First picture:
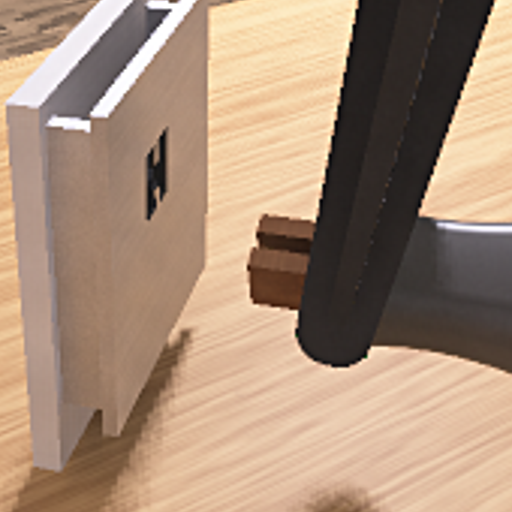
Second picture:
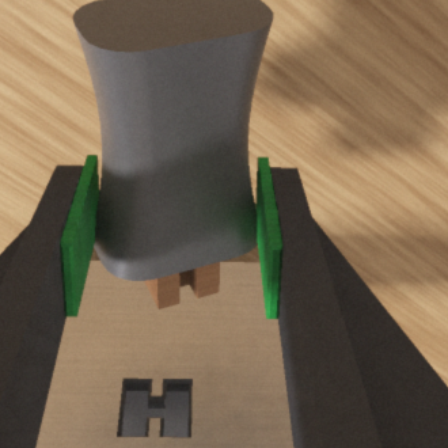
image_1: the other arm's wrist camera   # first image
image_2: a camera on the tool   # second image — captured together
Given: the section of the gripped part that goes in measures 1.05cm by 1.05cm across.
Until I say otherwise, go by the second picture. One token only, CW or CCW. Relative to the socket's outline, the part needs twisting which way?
CW
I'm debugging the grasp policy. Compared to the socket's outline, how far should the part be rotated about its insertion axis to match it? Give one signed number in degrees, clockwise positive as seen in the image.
22.5°
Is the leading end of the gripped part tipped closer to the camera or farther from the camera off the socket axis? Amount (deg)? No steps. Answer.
0.0 deg
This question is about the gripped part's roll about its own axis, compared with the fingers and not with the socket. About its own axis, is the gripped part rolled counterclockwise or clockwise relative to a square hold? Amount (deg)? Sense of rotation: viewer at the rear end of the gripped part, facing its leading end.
counterclockwise, 22.5 deg
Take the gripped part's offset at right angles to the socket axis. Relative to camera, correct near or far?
Near
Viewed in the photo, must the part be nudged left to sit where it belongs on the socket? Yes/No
Yes
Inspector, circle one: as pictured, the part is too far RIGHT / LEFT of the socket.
Right
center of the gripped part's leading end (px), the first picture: (255, 258)
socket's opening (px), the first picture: (157, 174)
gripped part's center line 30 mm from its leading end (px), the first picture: (441, 285)
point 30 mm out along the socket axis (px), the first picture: (339, 199)
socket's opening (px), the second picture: (155, 406)
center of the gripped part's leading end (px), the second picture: (177, 281)
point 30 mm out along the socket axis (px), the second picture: (151, 270)
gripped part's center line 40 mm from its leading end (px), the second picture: (174, 65)
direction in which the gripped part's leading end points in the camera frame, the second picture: [-0.01, 0.83, 0.55]
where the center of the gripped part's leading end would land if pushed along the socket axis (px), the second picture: (178, 355)
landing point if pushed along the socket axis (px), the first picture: (152, 243)
